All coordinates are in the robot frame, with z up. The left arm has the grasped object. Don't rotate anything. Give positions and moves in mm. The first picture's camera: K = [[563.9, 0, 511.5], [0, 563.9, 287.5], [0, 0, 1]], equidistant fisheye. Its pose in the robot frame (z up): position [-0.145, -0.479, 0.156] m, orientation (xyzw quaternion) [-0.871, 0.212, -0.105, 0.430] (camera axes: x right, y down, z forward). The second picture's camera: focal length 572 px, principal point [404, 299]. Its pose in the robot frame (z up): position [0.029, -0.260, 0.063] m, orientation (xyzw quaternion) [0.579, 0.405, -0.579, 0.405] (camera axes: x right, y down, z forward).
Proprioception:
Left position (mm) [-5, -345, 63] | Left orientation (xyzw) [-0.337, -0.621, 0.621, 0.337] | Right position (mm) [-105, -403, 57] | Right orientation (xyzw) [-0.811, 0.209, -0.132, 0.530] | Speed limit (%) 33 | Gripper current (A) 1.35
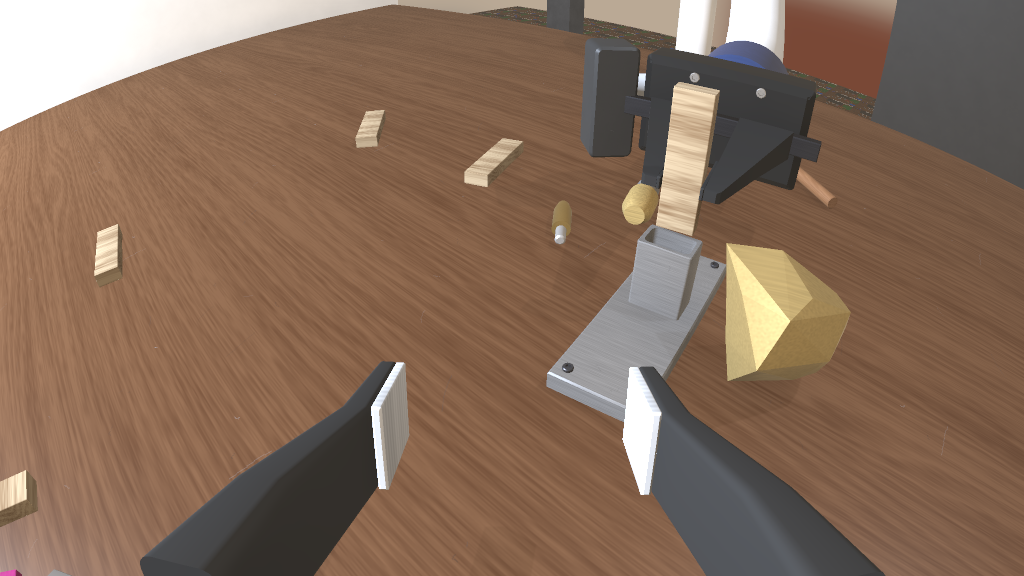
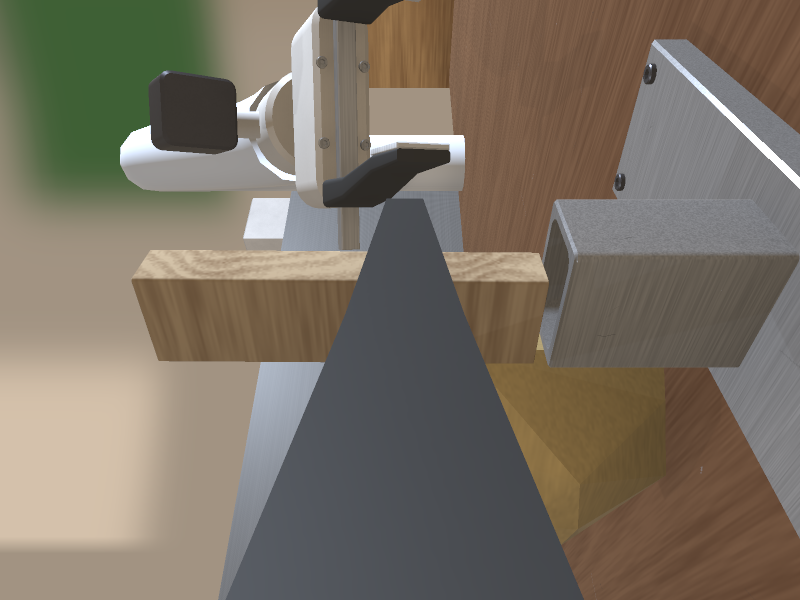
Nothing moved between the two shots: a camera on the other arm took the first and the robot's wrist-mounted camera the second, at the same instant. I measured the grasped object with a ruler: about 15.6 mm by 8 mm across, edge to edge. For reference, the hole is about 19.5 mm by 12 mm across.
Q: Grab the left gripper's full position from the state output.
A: [-5, -345, 63]
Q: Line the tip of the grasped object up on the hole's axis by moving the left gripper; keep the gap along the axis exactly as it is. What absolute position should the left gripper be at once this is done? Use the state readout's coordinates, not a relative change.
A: [-10, -348, 63]
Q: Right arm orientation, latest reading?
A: [-0.811, 0.209, -0.132, 0.530]
